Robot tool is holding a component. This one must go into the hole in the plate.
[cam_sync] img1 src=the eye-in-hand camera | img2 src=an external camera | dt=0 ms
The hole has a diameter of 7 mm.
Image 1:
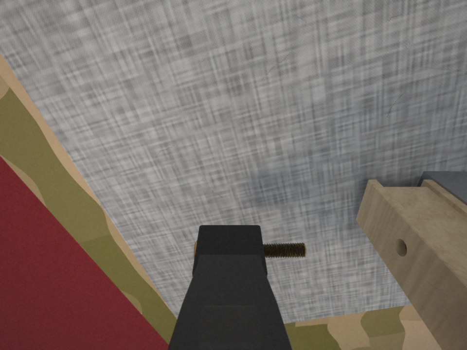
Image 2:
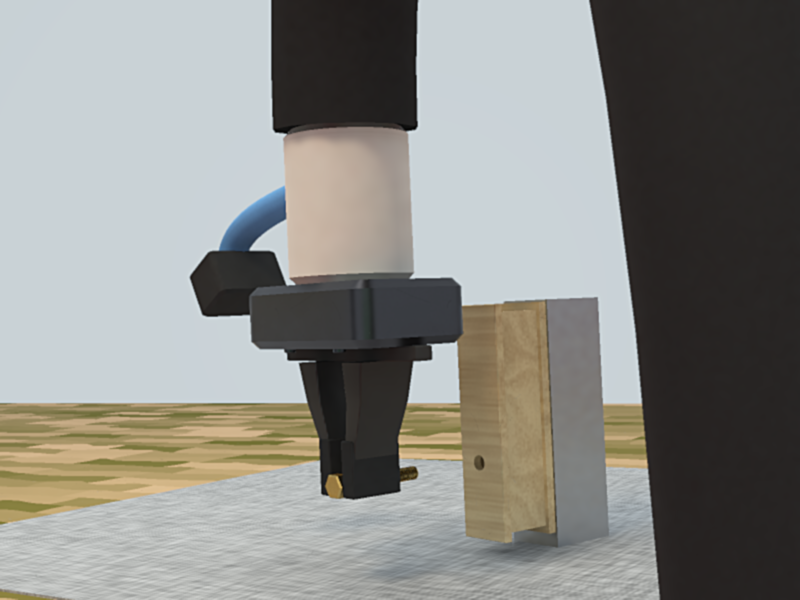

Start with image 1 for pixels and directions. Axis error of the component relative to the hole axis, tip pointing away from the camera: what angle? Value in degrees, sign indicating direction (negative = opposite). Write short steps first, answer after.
If it were straight, the component would be seen about 74° from end-on
It's seen about 76° from end-on
Its tail end leans 76 - 74 = 2° away from the camera, so its tip points towards the camera
Answer: -2
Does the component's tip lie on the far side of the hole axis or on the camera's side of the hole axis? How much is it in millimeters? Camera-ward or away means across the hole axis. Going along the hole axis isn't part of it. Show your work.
Image 1: tip at [304, 249], hole at [400, 247]
Image 2: tip at [414, 472], hole at [479, 462]
Let g be the gap along the axis, d the offset away from image 1's camera, and s the offset downward in image 1
s ≈ 1.0 mm
In image 1 it looks 33.1 mm out along the axis: 0.84 g + 0.55 d = 33.1
In image 2 it looks 28.1 mm out along the axis: 0.74 g - 0.4 d - 0.54 s = 28.1
Solving: g = 39.0 mm, d = 0.6 mm
Answer: 0.6 mm to the far side
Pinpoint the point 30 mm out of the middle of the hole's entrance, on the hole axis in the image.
[327, 247]
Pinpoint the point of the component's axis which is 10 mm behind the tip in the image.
[279, 250]
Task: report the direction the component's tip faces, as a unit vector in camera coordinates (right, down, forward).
[1.00, -0.03, -0.03]
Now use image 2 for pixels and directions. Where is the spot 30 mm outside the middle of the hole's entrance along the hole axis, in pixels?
[428, 470]
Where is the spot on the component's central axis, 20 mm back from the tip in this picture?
[378, 479]
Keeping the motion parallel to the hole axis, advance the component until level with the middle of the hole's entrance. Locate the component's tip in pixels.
[480, 462]
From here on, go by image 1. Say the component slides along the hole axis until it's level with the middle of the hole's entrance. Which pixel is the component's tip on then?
[400, 250]
